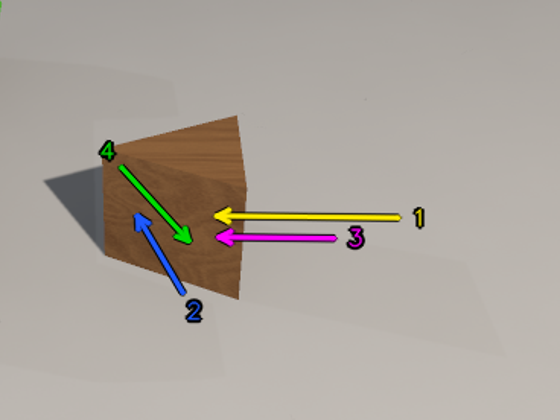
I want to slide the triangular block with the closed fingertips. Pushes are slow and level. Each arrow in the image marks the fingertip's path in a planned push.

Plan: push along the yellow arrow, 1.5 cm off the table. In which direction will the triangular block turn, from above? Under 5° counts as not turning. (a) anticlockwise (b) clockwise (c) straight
c
